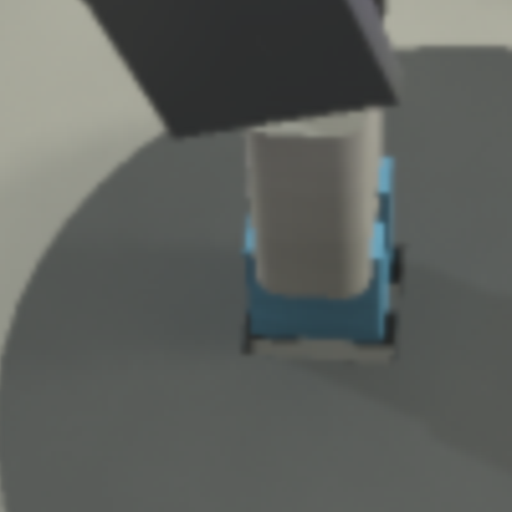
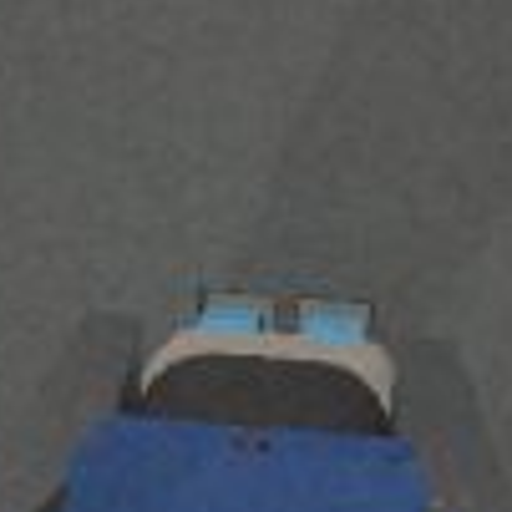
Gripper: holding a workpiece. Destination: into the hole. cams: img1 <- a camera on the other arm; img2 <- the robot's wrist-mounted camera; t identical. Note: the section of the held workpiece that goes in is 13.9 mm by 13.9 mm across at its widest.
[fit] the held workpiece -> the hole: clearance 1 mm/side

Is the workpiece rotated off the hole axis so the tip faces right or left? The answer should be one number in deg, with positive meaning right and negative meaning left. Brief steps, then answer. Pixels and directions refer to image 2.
Tip at (279, 385)
50 mm back along its center line: (258, 471)
If it were straight, that would be at (258, 471)
The difference has a component of 0.1 px left
At about 14.98 px/mm, that's 0.1 / 14.98 = 0.0 mm
Its back end leans asin(0.0 / 50) = 0° that way
Answer: 0
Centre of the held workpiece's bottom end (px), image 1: (323, 290)
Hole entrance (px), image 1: (324, 298)
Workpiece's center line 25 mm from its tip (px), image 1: (315, 137)
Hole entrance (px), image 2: (280, 382)
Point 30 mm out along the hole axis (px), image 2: (269, 425)
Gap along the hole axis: 1.4 mm
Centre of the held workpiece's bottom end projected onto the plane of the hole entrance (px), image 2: (280, 383)
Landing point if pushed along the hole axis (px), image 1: (323, 298)
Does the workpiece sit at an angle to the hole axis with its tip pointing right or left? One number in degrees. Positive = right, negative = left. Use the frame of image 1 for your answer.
0
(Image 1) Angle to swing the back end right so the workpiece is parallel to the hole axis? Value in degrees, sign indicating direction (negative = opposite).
0
